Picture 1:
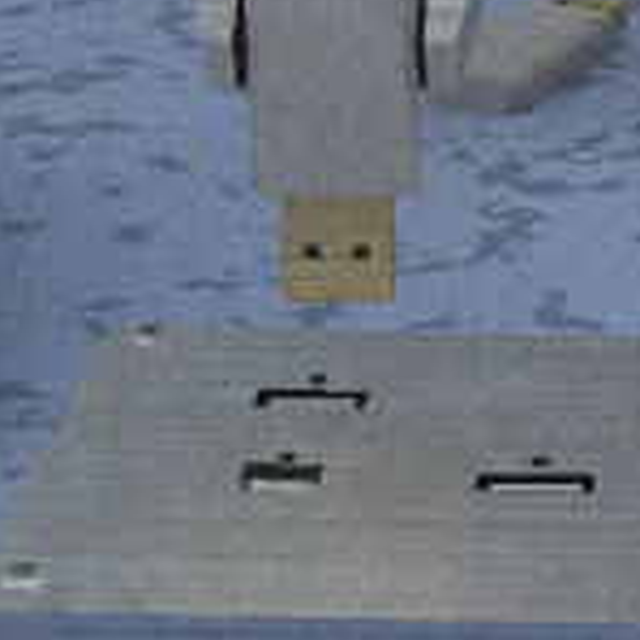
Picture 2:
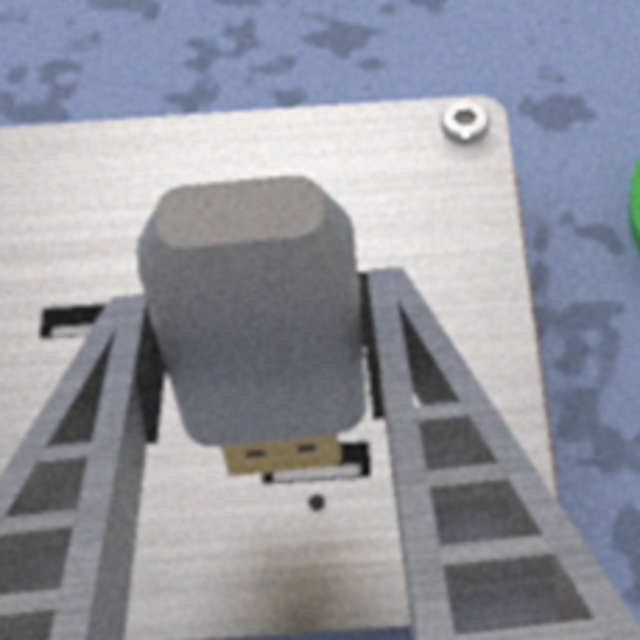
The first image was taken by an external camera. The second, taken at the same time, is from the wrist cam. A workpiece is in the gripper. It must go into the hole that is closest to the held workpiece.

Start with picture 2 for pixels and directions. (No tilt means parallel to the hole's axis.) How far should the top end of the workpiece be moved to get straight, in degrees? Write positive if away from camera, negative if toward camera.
+10°
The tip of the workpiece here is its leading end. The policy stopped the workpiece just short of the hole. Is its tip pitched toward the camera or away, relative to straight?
Its tip is pitched away from the camera.
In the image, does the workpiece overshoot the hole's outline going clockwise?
No.
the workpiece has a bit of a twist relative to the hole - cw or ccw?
ccw
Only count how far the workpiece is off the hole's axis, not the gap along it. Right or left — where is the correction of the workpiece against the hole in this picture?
Right
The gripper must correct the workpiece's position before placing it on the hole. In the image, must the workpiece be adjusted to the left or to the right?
To the right
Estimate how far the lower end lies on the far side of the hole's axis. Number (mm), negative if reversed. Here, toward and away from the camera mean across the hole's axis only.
-4.4
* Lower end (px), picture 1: (339, 299)
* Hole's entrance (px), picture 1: (311, 398)
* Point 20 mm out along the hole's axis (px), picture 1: (303, 226)
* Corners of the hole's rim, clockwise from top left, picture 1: (259, 389), (370, 391), (364, 407), (251, 405)
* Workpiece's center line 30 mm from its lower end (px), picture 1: (332, 26)
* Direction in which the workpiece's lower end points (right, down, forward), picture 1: [0.01, 0.98, 0.20]
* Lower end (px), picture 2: (283, 452)
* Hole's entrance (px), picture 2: (316, 462)
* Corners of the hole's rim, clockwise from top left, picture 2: (261, 447), (370, 440), (372, 477), (261, 485)
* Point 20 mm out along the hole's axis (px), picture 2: (301, 358)
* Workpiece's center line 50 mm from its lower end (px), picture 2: (240, 213)
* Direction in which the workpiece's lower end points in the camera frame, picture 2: [0.02, 0.55, 0.84]
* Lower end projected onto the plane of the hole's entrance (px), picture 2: (291, 500)
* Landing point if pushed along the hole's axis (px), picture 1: (343, 382)
